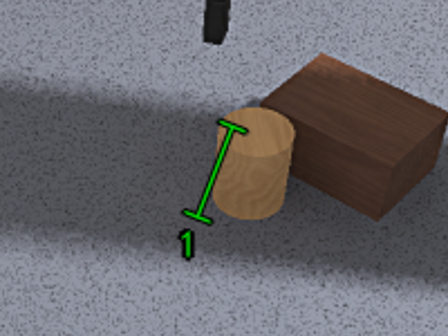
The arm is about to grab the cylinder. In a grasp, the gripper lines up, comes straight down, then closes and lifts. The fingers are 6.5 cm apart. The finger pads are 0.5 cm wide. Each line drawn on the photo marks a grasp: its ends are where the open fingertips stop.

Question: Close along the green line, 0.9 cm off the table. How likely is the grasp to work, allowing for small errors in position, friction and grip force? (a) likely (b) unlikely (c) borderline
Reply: b
